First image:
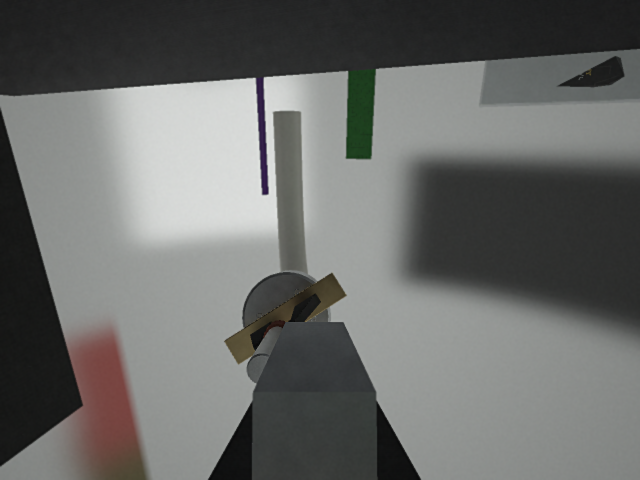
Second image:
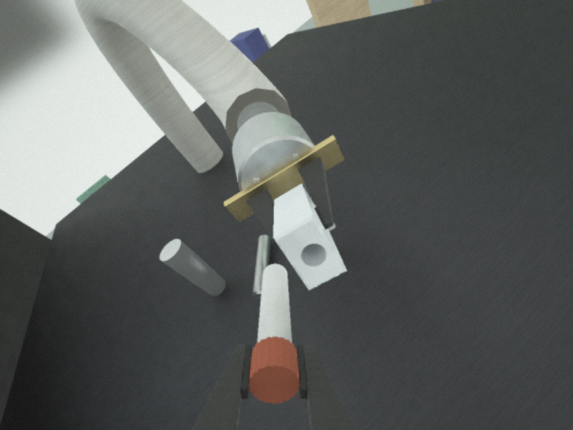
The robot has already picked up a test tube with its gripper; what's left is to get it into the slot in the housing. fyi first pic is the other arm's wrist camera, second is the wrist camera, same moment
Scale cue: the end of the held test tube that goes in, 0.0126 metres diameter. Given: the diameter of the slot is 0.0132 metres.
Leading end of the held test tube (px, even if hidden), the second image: [275, 273]
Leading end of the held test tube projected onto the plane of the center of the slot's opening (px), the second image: [275, 273]
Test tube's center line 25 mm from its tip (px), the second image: [274, 302]
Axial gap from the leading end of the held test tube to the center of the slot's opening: 0.1 mm
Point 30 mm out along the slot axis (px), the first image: [317, 346]
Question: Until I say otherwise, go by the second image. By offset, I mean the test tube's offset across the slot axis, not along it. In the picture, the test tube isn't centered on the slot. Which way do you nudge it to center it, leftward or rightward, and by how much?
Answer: Rightward, 21.0 mm
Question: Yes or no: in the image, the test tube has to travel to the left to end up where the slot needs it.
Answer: No
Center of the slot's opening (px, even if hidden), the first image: [317, 366]
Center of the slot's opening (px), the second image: [313, 255]
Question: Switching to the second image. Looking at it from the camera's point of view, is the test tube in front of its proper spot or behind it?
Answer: behind
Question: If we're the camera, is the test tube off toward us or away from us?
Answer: away from us
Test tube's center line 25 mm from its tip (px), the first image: [270, 352]
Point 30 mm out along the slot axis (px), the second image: [322, 288]
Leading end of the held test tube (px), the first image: [261, 370]
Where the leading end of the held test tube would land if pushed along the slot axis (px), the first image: [261, 370]
